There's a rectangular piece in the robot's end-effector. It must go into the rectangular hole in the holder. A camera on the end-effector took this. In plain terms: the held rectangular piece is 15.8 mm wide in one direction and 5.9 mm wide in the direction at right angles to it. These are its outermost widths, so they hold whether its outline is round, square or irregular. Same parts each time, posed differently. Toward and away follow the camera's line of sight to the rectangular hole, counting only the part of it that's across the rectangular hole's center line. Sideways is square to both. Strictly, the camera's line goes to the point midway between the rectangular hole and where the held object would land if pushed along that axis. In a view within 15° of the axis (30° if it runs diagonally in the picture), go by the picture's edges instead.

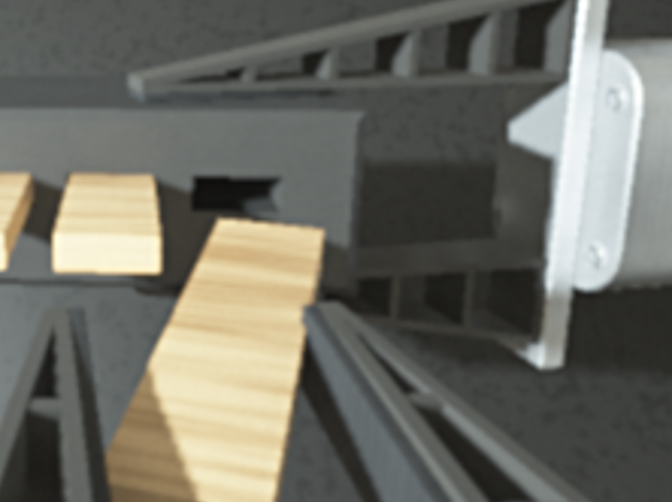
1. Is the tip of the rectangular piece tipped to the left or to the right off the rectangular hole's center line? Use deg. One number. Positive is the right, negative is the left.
15
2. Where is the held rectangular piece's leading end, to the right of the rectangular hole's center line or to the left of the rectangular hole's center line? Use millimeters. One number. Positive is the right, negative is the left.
1.5

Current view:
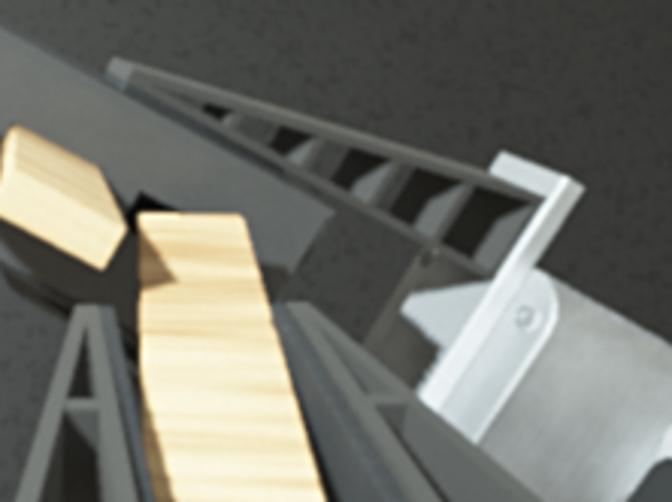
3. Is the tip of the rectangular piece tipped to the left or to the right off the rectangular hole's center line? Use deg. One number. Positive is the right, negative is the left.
7
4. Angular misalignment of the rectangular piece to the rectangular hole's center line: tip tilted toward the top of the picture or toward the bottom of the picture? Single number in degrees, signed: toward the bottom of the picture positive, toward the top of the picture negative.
-9
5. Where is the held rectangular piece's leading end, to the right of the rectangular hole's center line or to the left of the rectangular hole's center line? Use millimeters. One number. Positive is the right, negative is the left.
1.4

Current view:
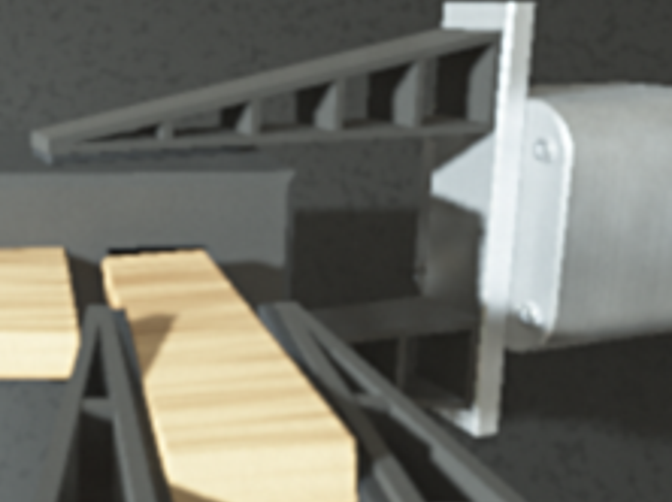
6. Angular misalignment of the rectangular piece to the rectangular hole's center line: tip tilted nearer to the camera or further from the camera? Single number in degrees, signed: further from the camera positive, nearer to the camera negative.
2
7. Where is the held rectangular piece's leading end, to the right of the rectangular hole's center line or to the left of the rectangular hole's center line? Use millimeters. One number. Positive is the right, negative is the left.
-0.8

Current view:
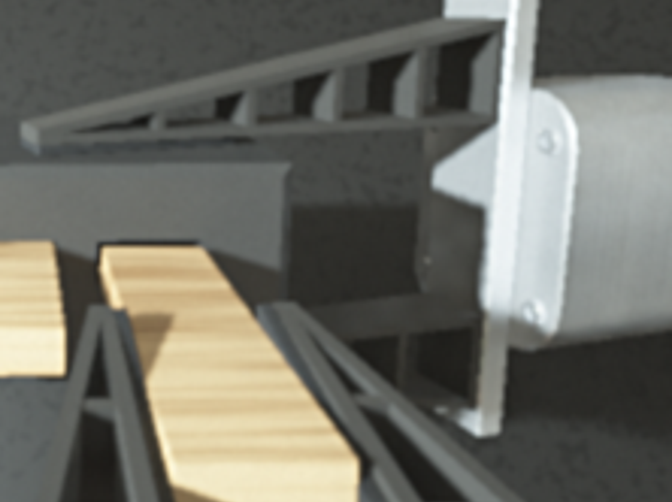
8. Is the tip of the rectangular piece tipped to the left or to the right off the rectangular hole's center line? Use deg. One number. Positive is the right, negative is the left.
0
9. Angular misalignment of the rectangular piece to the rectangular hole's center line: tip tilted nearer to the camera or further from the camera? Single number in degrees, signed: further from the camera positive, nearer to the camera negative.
0
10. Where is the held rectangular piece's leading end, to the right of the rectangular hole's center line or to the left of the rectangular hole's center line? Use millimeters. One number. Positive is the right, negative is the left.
0.0

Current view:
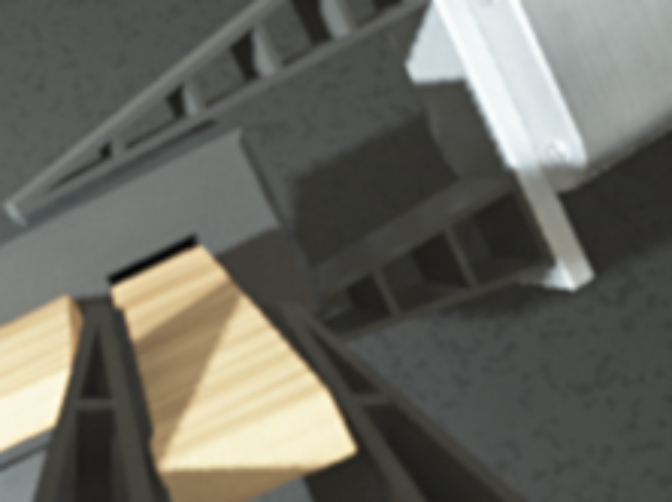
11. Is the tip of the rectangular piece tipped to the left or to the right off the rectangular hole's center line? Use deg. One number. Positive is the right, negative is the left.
0
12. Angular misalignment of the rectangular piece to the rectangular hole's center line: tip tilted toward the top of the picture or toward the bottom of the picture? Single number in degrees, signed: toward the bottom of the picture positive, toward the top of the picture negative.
0
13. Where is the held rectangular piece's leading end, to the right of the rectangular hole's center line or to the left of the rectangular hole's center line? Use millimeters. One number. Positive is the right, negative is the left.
0.1

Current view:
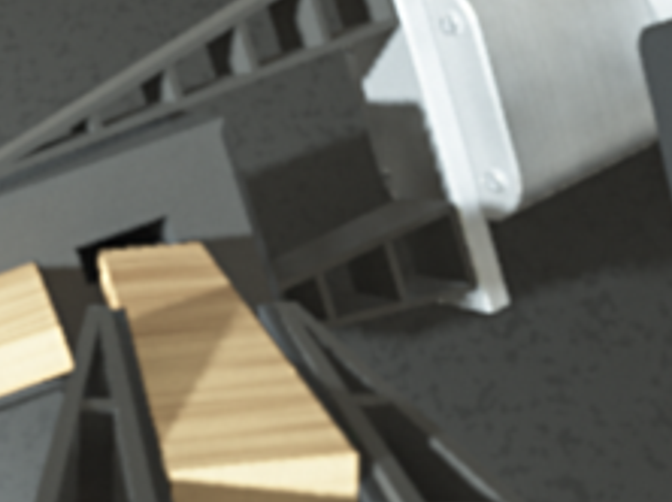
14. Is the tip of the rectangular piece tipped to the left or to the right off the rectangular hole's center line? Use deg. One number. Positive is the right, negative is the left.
4
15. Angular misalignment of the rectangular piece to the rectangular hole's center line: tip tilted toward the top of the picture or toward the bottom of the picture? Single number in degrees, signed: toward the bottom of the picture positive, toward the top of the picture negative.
-5
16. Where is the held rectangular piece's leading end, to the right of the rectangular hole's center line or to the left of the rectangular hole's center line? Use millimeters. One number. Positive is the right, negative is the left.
2.1
